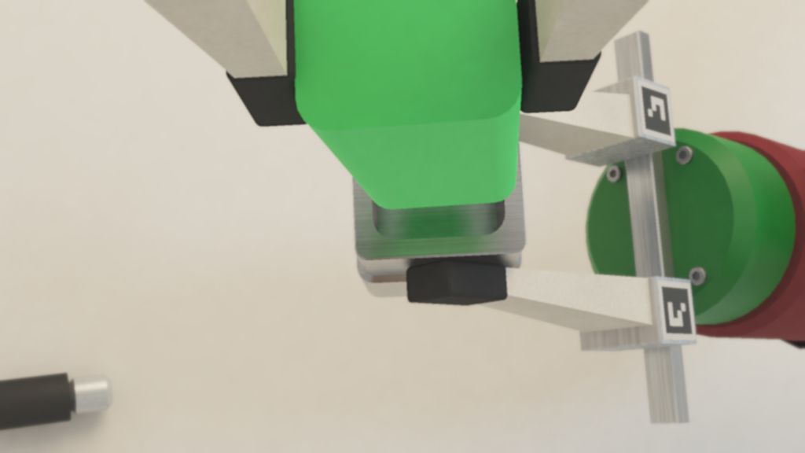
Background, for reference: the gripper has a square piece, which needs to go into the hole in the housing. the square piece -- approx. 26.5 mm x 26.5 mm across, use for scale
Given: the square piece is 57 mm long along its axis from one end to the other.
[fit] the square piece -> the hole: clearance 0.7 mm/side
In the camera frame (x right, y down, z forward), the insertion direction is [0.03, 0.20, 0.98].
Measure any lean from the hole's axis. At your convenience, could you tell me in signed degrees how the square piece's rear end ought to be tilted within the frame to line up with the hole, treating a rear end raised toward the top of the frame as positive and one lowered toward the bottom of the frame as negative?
+3.1°
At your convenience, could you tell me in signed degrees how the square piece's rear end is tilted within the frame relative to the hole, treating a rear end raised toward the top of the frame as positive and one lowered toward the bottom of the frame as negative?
-3.1°
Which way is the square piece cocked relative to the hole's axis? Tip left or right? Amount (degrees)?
4.8° right
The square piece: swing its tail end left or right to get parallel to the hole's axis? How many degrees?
4.8° right
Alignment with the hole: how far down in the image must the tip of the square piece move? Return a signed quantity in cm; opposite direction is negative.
-0.02
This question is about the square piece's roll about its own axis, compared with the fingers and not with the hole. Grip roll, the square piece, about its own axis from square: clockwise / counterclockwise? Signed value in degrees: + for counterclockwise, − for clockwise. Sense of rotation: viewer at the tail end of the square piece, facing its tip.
0.1
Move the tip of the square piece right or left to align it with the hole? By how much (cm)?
0.02 cm left
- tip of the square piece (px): (439, 133)
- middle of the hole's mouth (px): (436, 172)
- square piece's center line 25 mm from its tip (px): (427, 94)
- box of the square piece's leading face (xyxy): [363, 56, 517, 210]
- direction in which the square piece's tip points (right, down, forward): [0.11, 0.14, 0.98]
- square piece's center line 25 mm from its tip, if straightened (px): (440, 85)
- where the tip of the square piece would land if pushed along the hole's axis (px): (437, 173)
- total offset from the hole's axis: 0.03 cm
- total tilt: 5.8°
